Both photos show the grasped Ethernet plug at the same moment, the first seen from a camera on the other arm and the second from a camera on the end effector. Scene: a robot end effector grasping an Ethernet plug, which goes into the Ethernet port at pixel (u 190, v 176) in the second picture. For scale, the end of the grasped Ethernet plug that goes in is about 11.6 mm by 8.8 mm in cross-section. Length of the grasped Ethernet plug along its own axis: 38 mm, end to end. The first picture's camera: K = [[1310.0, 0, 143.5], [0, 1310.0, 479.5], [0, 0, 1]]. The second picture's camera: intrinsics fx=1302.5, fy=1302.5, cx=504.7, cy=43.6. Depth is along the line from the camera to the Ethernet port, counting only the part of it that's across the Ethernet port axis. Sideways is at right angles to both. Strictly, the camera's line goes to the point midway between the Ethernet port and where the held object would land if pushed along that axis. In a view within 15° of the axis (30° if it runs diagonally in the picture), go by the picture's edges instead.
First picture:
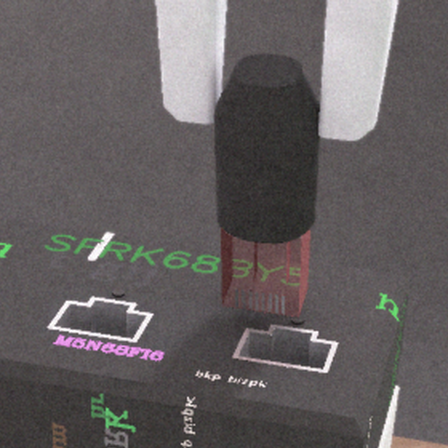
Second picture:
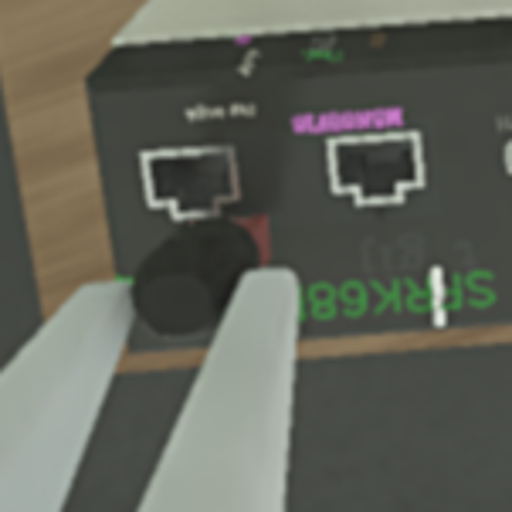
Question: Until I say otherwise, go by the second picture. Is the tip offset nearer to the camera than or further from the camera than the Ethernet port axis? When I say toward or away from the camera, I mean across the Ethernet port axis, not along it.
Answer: Further
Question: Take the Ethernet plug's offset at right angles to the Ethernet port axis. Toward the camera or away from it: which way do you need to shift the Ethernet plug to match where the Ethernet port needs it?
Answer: Toward
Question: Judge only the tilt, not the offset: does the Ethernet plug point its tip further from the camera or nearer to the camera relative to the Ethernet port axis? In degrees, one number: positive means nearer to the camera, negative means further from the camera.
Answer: -11
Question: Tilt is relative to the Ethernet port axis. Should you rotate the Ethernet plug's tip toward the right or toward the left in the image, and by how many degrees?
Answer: Toward the left, 6°
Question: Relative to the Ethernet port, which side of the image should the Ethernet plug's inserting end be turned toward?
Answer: Left
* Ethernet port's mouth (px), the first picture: (285, 350)
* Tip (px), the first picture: (265, 298)
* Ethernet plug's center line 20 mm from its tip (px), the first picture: (266, 188)
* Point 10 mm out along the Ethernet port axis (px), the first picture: (290, 288)
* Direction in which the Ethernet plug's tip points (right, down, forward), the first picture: [0.06, 0.66, 0.75]
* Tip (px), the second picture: (231, 238)
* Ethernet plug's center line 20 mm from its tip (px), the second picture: (205, 270)
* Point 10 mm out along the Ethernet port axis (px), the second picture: (177, 202)
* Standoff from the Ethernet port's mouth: 2.5 mm
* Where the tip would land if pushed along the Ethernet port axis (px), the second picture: (233, 232)
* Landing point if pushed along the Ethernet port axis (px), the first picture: (264, 313)
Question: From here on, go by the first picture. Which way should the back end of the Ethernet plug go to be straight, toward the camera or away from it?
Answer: Away from the camera, by 12°.
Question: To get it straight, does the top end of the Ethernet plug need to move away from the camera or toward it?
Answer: Away
